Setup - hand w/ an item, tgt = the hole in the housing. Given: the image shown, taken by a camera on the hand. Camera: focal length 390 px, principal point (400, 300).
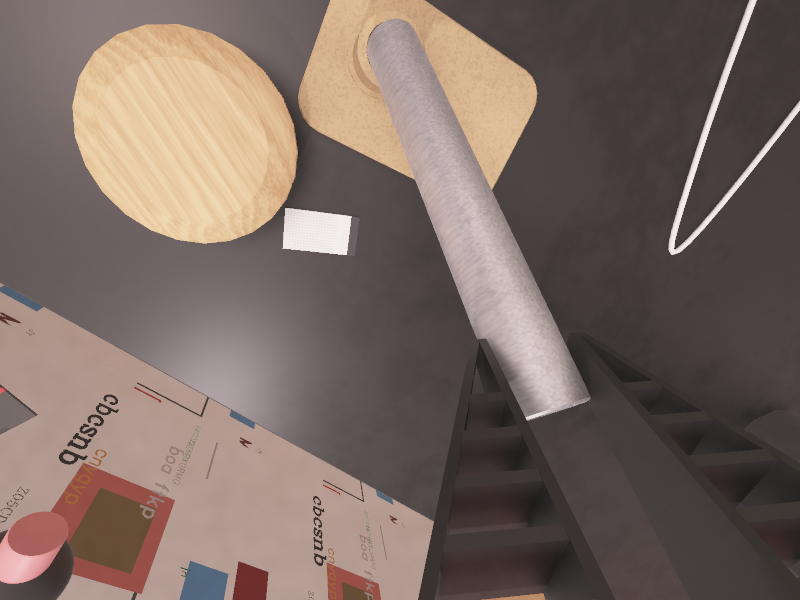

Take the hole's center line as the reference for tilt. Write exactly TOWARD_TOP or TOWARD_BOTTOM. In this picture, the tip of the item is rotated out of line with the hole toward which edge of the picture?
TOWARD_TOP

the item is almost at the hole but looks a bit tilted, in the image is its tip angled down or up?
its tip is angled up.

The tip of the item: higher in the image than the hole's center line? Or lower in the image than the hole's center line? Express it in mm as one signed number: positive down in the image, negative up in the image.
0

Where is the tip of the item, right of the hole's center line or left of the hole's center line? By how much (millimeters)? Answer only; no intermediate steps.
Left, 2 mm

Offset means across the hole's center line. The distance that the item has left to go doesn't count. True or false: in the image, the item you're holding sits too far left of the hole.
True

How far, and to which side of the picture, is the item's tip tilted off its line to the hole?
7.1° to the left

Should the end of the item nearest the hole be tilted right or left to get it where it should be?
right
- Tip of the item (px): (392, 46)
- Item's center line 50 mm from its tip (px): (438, 153)
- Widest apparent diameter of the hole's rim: 60 px
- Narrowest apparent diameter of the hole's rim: 50 px
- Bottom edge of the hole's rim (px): (392, 80)
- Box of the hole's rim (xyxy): [366, 20, 416, 80]
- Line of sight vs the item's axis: 36.4°
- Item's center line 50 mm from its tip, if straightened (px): (434, 5)
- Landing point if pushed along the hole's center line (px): (387, 51)
